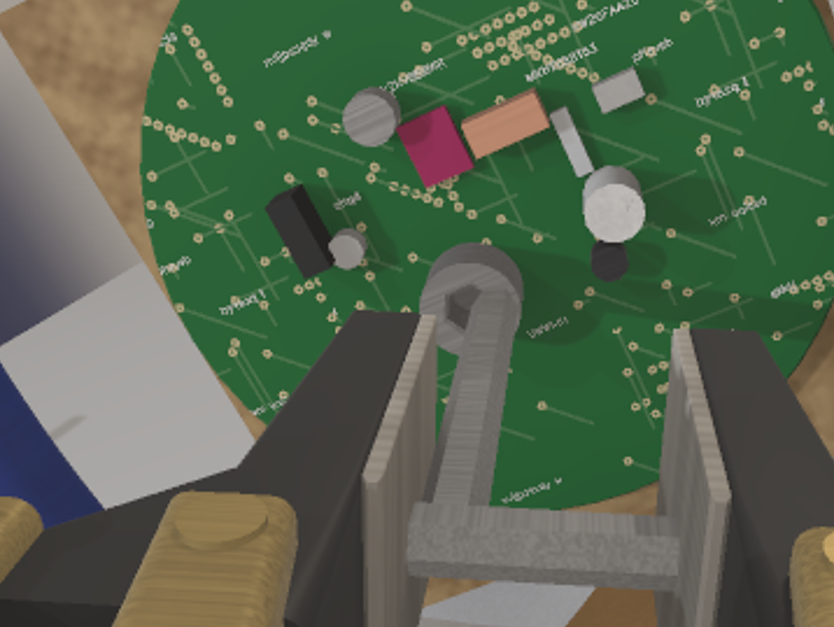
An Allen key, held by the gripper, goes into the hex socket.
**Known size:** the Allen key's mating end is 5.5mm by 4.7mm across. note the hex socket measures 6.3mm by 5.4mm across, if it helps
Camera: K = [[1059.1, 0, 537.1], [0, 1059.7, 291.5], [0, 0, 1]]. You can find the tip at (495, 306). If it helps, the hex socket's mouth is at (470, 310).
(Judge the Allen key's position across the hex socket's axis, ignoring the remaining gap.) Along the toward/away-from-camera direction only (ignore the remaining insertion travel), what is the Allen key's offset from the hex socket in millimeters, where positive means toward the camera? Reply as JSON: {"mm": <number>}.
{"mm": 2.1}
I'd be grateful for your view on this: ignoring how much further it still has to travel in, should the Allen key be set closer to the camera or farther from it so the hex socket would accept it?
farther
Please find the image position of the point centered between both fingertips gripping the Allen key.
(548, 445)
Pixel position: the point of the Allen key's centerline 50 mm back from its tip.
(446, 546)
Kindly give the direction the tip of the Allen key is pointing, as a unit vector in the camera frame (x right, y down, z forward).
[0.04, -0.35, 0.94]
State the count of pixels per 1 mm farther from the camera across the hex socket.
7.5
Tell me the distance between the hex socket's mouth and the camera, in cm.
13.0 cm
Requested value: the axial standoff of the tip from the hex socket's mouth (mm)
2.1 mm
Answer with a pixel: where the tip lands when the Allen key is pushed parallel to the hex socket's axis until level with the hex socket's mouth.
(496, 299)
